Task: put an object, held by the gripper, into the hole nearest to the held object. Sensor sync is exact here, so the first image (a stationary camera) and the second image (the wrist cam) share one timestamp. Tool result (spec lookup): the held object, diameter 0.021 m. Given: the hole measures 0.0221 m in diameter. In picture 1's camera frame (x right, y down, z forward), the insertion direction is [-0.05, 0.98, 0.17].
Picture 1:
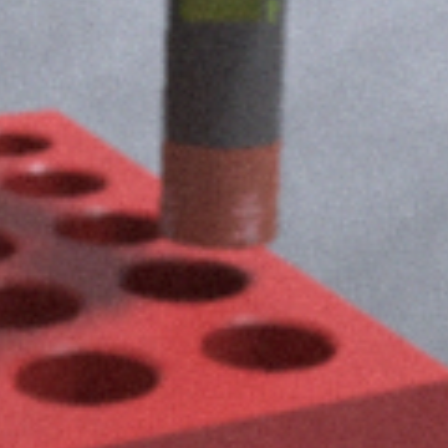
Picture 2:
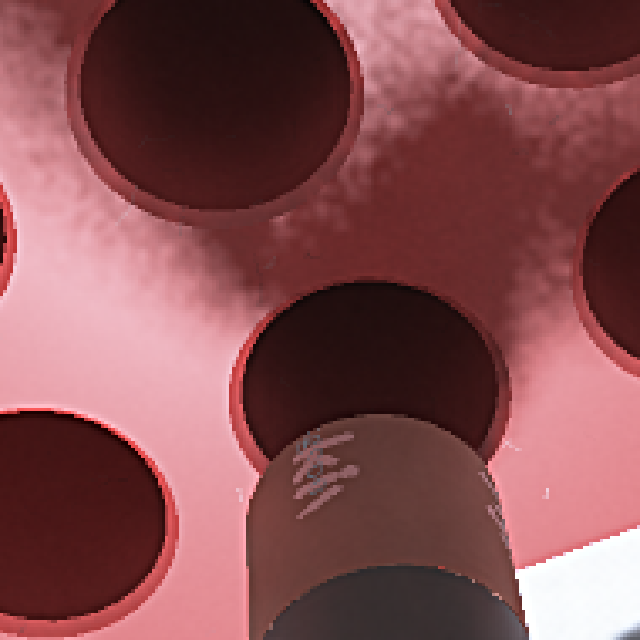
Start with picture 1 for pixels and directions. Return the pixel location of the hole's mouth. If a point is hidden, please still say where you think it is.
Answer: (183, 279)
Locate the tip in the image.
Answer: (217, 234)
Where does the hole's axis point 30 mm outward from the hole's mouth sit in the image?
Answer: (189, 114)
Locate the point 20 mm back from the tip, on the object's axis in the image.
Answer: (221, 123)
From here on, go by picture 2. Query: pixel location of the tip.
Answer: (373, 520)
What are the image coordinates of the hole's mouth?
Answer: (369, 400)
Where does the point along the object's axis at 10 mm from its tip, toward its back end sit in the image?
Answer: (384, 607)
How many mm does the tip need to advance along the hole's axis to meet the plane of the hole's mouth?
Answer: 8 mm
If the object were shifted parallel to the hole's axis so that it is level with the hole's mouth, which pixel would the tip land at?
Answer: (370, 457)
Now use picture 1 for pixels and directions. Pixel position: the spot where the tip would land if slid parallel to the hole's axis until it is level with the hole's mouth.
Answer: (216, 279)
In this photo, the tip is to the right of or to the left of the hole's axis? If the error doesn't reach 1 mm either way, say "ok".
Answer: Right
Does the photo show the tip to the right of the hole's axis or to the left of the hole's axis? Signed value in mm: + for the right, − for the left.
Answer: +6
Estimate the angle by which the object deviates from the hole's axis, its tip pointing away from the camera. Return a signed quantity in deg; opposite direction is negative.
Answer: -3
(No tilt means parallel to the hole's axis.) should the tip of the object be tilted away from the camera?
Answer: yes
